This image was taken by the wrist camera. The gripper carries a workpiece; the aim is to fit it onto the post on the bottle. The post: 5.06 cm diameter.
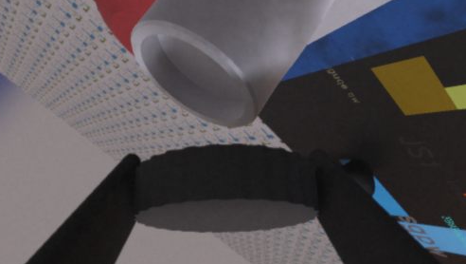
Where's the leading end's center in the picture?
(225, 174)

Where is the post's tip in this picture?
(191, 81)

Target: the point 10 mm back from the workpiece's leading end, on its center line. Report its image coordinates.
(225, 204)

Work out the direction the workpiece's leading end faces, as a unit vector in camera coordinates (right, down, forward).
[-0.02, -0.95, 0.31]

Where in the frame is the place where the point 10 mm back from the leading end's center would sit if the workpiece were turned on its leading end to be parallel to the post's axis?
(209, 200)

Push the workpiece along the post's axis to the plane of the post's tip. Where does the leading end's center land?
(256, 123)

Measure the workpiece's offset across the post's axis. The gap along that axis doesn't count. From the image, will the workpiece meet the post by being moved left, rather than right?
Yes

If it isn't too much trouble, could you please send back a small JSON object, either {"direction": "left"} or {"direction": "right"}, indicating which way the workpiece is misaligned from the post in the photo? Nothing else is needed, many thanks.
{"direction": "right"}

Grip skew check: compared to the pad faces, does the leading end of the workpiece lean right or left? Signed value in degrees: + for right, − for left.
0
